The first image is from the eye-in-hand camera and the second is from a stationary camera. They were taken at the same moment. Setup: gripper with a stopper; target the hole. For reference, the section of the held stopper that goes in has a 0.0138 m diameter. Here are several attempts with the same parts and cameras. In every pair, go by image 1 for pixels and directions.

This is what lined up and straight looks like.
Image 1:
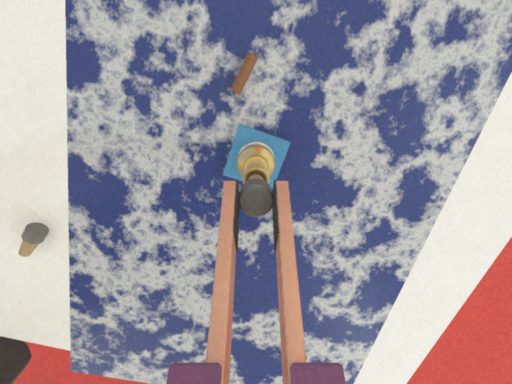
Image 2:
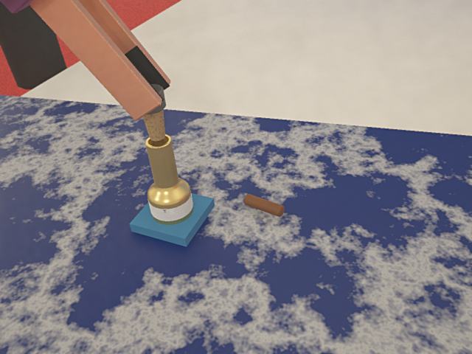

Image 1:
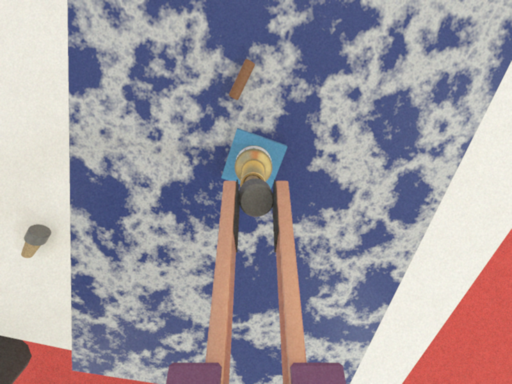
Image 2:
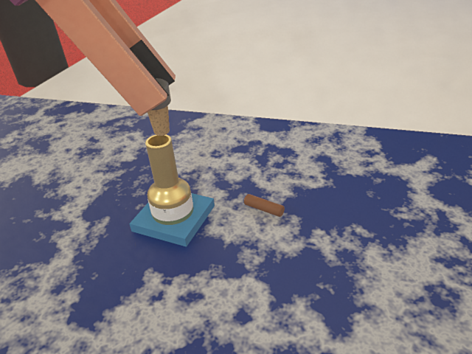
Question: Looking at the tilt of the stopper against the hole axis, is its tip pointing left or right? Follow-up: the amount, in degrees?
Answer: 5 degrees left
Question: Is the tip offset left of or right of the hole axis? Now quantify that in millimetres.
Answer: 0.3 mm left
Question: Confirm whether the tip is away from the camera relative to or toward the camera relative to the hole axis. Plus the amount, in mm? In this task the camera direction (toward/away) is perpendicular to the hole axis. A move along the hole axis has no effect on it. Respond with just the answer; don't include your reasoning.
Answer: 3.6 mm toward
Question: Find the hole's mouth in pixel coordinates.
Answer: [252, 184]
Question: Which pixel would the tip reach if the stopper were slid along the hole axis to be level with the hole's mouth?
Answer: [252, 179]
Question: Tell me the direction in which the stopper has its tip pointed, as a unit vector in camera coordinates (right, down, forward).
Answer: [-0.08, -0.32, 0.95]
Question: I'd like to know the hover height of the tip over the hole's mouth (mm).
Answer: 7.2

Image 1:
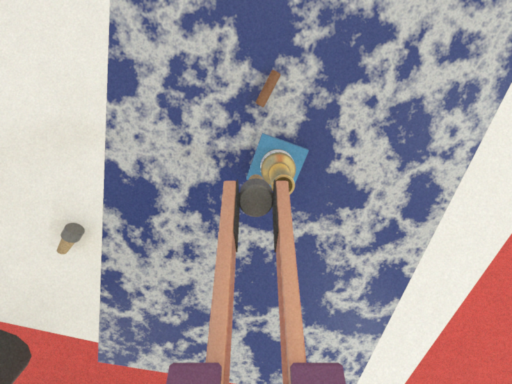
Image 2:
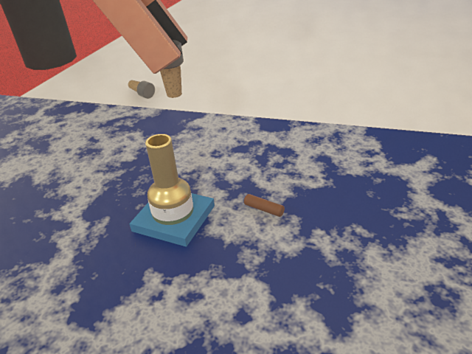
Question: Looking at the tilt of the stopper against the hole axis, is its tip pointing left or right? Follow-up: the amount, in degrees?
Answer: 0 degrees
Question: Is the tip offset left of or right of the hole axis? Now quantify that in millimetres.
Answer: 18.7 mm left
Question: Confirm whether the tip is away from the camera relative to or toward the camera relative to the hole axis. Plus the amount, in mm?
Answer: 14.5 mm toward
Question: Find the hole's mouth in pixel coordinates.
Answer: [283, 186]
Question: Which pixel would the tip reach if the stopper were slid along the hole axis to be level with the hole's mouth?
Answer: [255, 172]
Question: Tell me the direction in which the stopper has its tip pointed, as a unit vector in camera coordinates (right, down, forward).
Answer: [0.00, -0.34, 0.94]
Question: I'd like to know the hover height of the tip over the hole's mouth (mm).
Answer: 24.2

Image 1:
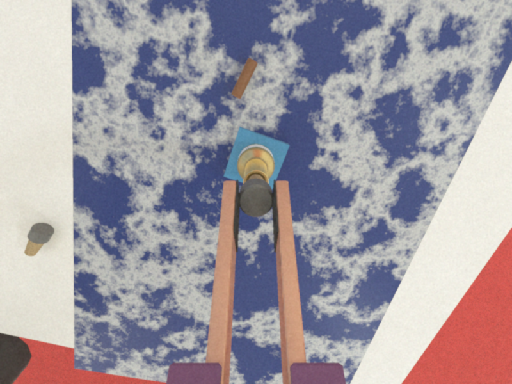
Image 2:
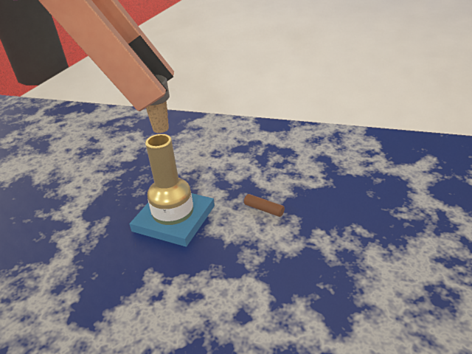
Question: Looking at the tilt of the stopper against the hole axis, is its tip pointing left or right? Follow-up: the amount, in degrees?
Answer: 0 degrees
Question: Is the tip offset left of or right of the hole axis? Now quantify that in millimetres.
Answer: 0.0 mm
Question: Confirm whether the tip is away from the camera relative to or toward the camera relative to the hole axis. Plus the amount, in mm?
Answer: 3.4 mm toward
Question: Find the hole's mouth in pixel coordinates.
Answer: [255, 182]
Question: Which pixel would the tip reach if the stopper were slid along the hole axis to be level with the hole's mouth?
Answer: [255, 177]
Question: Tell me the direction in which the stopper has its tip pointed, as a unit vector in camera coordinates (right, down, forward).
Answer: [0.00, -0.34, 0.94]
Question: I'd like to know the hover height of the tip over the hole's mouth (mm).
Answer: 9.1

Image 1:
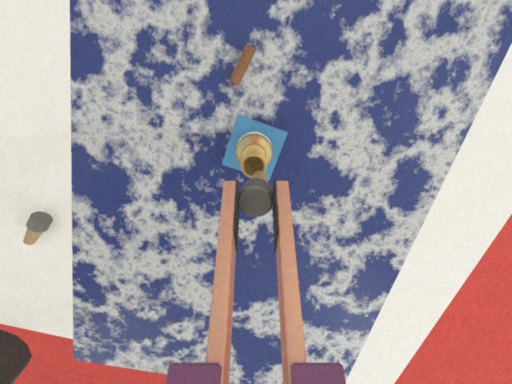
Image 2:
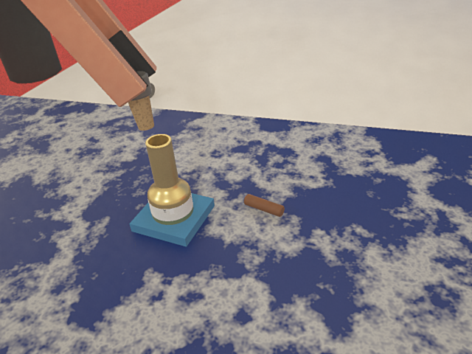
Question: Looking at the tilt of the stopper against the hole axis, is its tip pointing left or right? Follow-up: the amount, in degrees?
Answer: 5 degrees right
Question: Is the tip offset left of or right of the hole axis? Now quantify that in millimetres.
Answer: 4.3 mm right
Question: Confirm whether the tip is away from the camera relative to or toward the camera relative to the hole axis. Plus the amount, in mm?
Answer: 4.8 mm away
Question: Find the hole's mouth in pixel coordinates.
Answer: [253, 166]
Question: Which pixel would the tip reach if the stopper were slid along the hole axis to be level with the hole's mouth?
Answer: [259, 172]
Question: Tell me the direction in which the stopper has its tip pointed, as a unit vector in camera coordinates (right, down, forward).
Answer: [0.09, -0.43, 0.90]
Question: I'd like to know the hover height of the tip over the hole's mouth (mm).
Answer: 13.3

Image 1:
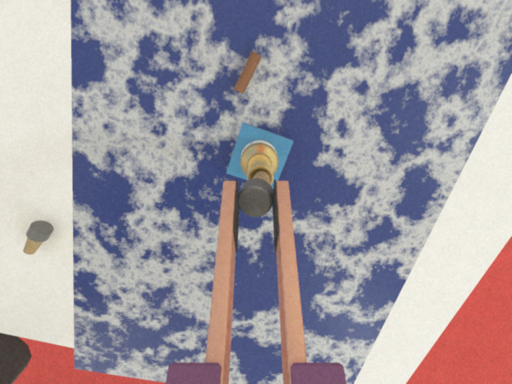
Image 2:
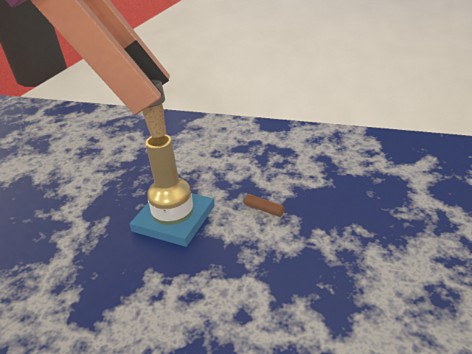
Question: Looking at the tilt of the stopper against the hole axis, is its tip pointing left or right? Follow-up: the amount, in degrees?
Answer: 8 degrees right
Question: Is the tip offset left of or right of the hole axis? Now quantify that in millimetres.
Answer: 1.2 mm right
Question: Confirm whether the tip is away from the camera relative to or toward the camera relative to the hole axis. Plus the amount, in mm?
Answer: 1.4 mm toward
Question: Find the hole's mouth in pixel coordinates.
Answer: [260, 178]
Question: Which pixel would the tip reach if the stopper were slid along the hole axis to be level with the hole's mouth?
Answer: [261, 176]
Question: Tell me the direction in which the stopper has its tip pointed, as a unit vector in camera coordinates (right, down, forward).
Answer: [0.14, -0.42, 0.90]
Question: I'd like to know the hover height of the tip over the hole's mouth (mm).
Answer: 5.4
